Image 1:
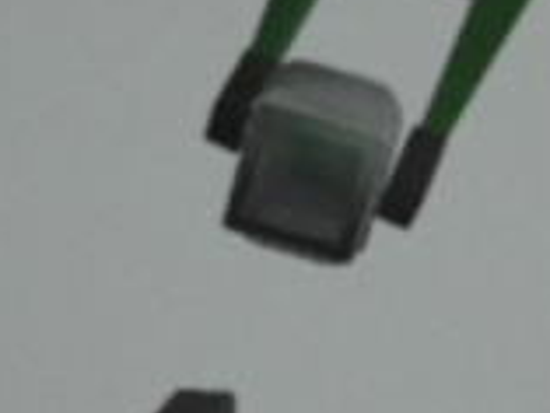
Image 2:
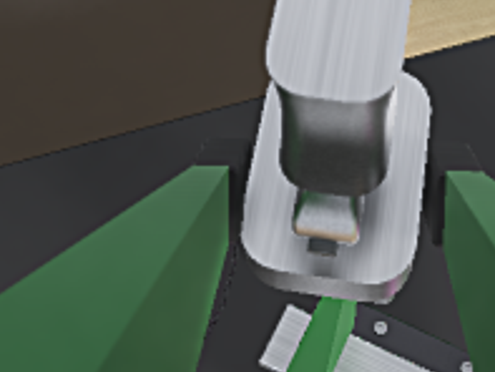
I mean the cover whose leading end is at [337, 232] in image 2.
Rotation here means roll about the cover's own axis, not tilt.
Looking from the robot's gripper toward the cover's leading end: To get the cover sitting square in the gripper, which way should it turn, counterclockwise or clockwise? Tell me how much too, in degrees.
Counterclockwise, 7.6 degrees
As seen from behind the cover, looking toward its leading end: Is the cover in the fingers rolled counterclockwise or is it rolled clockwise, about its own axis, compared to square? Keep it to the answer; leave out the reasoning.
Clockwise
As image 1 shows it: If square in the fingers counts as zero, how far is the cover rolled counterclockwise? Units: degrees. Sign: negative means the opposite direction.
7.6
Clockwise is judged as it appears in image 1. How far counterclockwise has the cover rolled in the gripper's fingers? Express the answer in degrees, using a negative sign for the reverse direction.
7.6
